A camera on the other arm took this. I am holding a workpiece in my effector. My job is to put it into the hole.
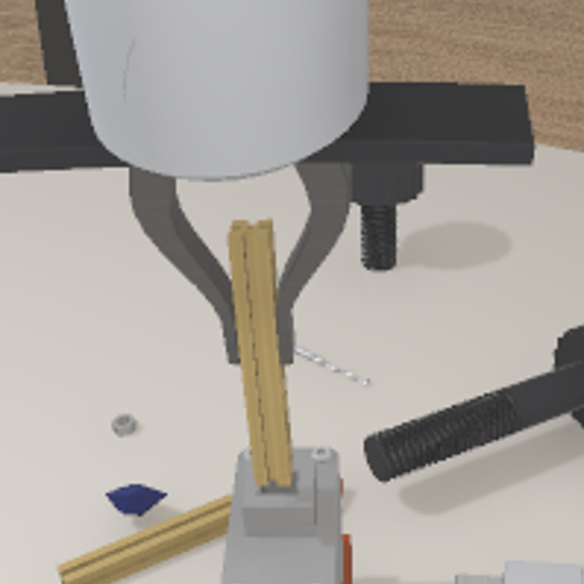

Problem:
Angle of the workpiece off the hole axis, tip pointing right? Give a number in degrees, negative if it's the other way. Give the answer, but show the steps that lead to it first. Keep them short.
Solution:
Tip at (274, 475)
50 mm back along its center line: (258, 317)
If it were straight, that would be at (260, 327)
The difference has a component of 1.2 px left
At about 3.94 px/mm, that's 1.2 / 3.94 = 0.3 mm
Its top leans asin(0.3 / 50) = 0° that way
So: 0
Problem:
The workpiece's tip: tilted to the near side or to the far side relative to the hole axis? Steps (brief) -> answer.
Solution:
Tip at (274, 475)
50 mm back along its center line: (258, 317)
If it were straight, that would be at (260, 327)
The difference has a component of 11.8 px to the far side
At about 2.16 px/mm, that's 11.8 / 2.16 = 5.5 mm
Its top leans asin(5.5 / 50) = 6° that way, so its tip points to the near side
So: Near side
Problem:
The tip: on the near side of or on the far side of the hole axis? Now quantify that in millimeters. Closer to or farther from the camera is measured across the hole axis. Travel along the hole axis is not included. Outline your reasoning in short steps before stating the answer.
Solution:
Tip at (274, 475), hole at (279, 480)
Gap along the axis ≈ 9.3 mm
Pushed straight in, it lands at (277, 498)
Its miss has a component of 18.1 px to the near side
Scale that way ≈ 2.34 px/mm
Offset = 18.1 / 2.34 = 7.7 mm
So: Near side, 7.7 mm
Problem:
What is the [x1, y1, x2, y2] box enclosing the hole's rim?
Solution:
[260, 468, 297, 492]
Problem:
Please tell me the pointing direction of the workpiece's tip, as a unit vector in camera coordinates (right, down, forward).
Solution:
[0.02, 0.83, 0.56]
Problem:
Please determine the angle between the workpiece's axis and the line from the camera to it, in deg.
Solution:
54°
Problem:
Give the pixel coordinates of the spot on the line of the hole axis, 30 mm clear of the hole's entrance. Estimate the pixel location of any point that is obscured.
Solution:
(271, 400)
